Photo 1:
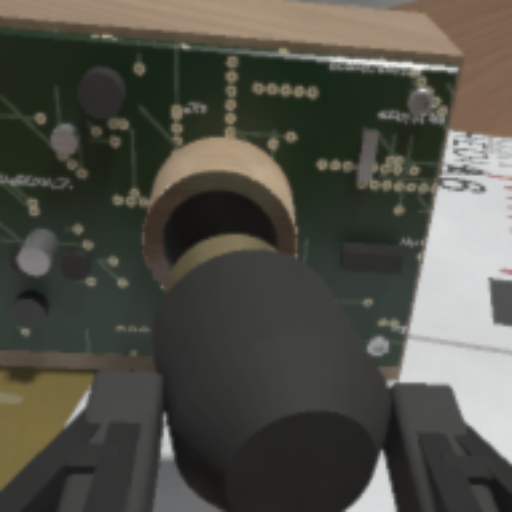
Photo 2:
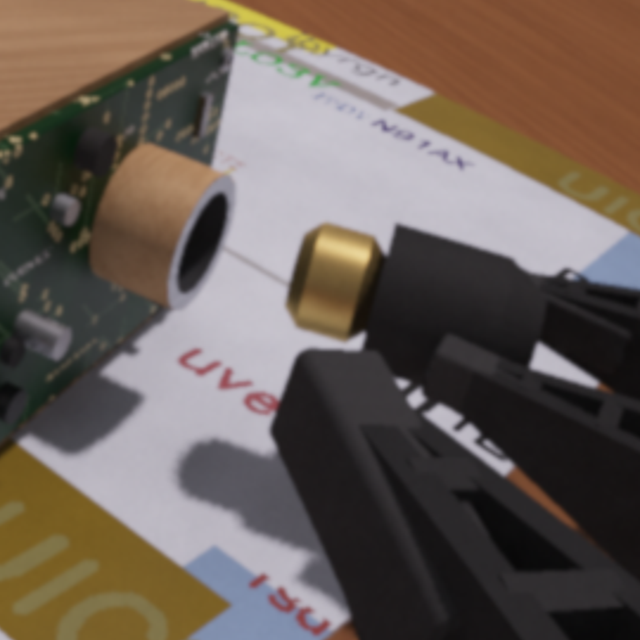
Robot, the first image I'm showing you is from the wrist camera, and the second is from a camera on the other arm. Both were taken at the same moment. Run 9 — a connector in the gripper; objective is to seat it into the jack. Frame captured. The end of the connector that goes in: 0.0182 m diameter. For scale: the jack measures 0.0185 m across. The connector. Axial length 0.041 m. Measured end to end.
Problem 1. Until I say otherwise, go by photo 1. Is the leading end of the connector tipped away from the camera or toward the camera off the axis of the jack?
Away
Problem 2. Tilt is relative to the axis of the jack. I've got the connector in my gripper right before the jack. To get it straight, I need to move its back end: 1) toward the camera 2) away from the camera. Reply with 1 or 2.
2
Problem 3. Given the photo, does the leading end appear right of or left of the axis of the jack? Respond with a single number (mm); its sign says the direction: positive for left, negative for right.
-1.2
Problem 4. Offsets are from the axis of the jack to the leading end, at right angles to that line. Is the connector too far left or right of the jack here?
right
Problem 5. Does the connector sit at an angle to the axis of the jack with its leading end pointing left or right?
Left
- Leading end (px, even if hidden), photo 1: [226, 287]
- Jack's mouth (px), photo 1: [220, 245]
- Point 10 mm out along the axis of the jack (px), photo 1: [218, 275]
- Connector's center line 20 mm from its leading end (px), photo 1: [256, 362]
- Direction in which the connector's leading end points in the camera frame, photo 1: [-0.26, -0.57, 0.78]
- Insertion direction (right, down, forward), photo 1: [-0.06, -0.60, 0.80]
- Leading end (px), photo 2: [295, 270]
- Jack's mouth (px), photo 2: [203, 243]
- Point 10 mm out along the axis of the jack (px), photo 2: [255, 265]
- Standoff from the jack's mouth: 16.5 mm
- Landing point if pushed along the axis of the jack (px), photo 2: [207, 232]
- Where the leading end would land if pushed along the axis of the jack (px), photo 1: [228, 237]
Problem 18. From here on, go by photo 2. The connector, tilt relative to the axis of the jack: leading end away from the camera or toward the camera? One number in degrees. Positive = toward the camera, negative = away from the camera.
9
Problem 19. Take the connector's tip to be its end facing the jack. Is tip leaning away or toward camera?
toward
